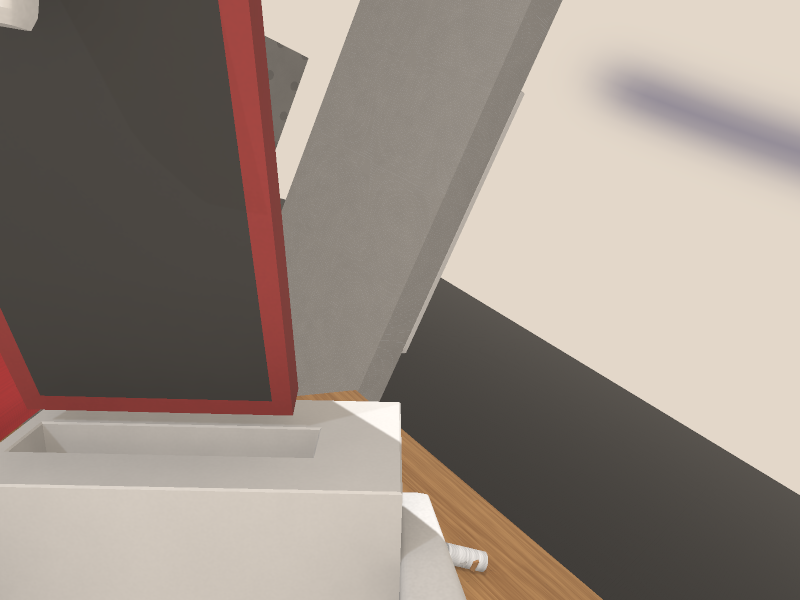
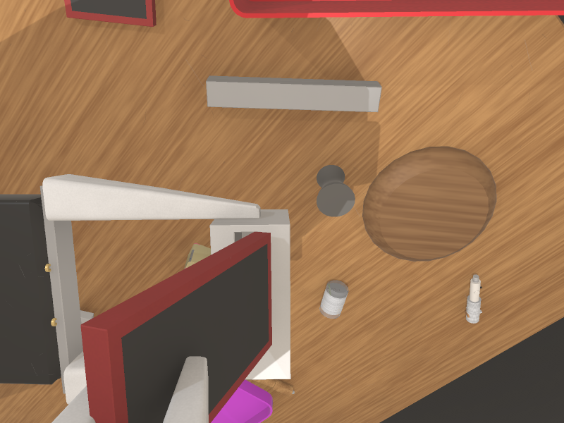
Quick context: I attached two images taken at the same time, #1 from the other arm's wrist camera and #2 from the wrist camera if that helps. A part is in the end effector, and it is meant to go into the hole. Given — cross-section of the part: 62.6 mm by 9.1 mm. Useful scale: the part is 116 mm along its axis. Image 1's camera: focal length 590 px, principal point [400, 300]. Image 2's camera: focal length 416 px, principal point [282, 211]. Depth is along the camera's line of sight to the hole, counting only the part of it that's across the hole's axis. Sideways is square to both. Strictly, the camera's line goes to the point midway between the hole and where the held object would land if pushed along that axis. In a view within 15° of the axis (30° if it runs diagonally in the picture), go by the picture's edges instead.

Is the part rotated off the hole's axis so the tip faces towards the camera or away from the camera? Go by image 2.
Towards

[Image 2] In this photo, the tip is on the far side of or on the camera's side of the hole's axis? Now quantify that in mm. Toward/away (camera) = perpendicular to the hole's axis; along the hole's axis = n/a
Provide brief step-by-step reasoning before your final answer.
Image 2: tip at [263, 288], hole at [248, 291]
Image 1: tip at [167, 399], hole at [171, 438]
Let g be the gap along the axis, d the offset away from image 2's camera, and s the offset to the right in image 2
s ≈ 8.1 mm
In image 2 it looks -2.9 mm out along the axis: 0.37 g + 0.93 d - 0.04 s = -2.9
In image 1 it looks 9.5 mm out along the axis: 0.89 g - 0.23 d + 0.39 s = 9.5
Solving: g = 5.8 mm, d = -5.1 mm
=> Camera's side, 5.1 mm

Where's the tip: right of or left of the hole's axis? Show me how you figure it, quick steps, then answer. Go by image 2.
Tip at [263, 288], hole at [248, 291]
Gap along the axis ≈ 5.8 mm
Pushed straight in, it lands at [264, 285]
Its miss has a component of 14.7 px right
Scale that way ≈ 1.82 px/mm
Offset = 14.7 / 1.82 = 8.1 mm
=> Right

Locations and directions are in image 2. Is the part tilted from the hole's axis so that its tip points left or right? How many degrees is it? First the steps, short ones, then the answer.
Tip at [263, 288]
50 mm back along its center line: [218, 329]
If it were straight, that would be at [259, 332]
The difference has a component of 41.6 px left
At about 2.38 px/mm, that's 41.6 / 2.38 = 17.5 mm
Its tail end leans asin(17.5 / 50) = 20° that way, so its tip points right
=> Right, 20 degrees
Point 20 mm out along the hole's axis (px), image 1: [164, 357]
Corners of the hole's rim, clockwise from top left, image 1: [6, 450], [42, 422], [319, 428], [312, 457]
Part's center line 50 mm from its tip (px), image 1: [115, 216]
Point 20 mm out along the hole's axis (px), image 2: [245, 306]
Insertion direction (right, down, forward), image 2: [-0.01, -0.18, 0.98]
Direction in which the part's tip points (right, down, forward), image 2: [0.34, -0.17, 0.92]
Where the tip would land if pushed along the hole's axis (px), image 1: [168, 421]
